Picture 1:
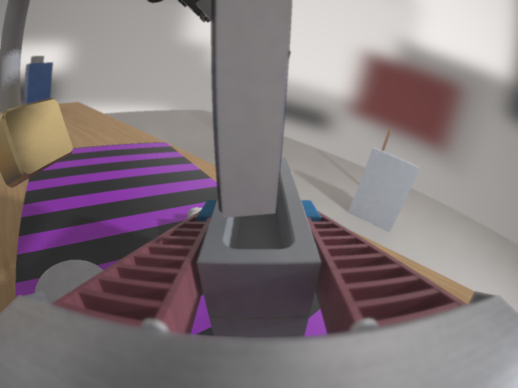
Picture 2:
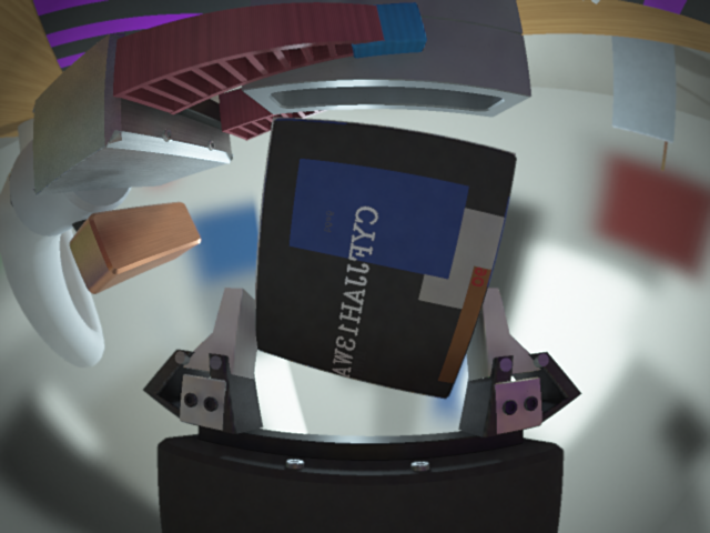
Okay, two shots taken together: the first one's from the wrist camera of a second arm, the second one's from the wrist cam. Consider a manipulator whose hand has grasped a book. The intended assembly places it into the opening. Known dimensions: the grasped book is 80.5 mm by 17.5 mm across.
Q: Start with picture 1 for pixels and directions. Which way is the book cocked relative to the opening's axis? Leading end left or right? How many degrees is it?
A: Left, 1°
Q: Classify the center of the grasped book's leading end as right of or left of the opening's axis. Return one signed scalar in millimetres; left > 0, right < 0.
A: 10
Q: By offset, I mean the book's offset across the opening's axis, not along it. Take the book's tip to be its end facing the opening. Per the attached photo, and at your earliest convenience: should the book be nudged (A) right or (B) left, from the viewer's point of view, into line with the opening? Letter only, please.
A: A
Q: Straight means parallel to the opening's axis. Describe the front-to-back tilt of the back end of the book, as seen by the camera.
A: Leaning toward the camera
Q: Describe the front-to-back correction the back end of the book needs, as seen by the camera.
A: Leaning away from the camera
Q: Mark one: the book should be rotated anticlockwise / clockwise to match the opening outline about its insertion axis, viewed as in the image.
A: clockwise
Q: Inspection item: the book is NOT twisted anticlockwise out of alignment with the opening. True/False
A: False
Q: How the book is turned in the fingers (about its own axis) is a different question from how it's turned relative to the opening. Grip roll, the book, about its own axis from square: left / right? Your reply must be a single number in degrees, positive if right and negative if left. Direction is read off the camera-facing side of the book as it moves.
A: 10
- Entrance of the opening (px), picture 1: (258, 189)
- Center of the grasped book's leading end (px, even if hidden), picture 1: (235, 154)
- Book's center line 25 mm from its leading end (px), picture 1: (235, 97)
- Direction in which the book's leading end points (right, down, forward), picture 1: [-0.03, 0.82, 0.57]
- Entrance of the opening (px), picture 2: (388, 96)
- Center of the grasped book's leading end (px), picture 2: (393, 131)
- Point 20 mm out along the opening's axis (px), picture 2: (388, 148)
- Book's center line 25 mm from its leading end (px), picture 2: (381, 204)
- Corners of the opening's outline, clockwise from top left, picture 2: (267, 93), (506, 98), (485, 112), (283, 109)
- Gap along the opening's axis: 16 mm
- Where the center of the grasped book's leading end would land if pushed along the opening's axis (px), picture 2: (392, 87)
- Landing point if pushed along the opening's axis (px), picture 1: (237, 188)
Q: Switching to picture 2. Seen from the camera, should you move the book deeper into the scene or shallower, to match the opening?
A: Deeper
